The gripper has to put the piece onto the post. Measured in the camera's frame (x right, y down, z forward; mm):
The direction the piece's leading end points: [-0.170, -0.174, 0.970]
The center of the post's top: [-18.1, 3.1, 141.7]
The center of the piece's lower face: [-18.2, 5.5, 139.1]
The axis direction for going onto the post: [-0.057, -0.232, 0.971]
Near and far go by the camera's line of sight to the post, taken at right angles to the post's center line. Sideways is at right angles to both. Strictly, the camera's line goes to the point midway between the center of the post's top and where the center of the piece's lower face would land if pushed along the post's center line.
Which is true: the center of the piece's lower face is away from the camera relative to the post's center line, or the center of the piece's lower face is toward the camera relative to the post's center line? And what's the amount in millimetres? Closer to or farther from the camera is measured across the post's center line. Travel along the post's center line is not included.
Away, 1.7 mm
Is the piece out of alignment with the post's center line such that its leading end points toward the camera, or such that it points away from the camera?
Away
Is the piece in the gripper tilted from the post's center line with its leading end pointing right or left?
Left
